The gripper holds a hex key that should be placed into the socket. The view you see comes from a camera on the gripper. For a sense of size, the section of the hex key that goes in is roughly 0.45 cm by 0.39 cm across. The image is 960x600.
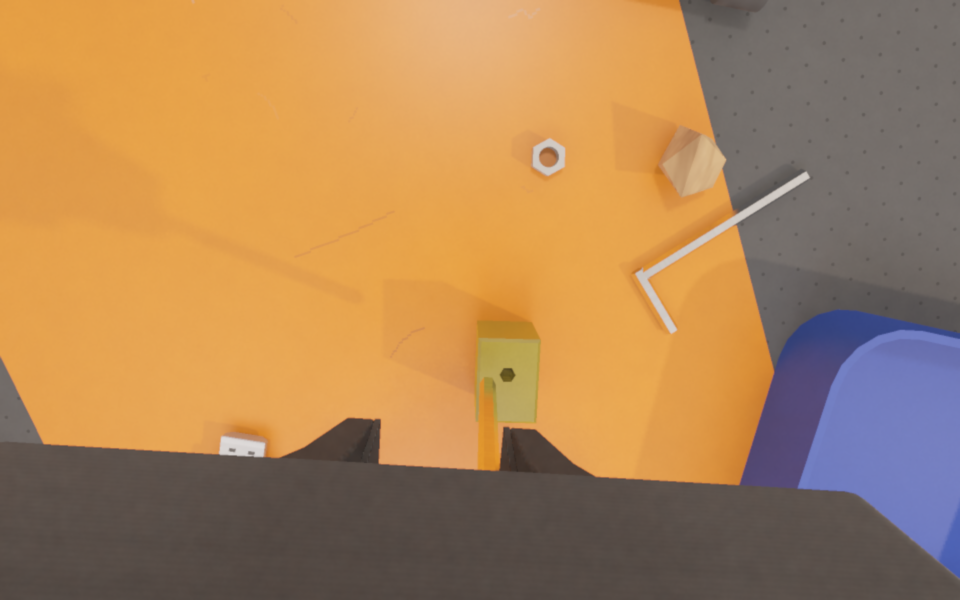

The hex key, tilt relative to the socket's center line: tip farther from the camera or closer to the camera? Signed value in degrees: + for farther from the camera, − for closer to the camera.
-1
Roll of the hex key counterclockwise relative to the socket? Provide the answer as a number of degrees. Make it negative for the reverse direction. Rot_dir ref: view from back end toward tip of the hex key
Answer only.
-3
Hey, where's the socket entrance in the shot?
(507,374)
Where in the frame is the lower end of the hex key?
(487,383)
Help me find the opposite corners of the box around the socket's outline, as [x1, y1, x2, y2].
[499, 368, 515, 381]
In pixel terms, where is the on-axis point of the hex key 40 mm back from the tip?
(488,448)
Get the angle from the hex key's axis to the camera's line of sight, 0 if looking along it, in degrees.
20°
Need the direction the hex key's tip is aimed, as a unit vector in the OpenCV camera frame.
[0.01, -0.20, 0.98]
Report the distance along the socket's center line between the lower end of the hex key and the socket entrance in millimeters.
7.5 mm
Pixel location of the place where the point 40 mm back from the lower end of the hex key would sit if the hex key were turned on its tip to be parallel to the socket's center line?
(494,443)
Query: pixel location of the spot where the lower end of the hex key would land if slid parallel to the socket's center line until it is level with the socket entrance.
(486,375)
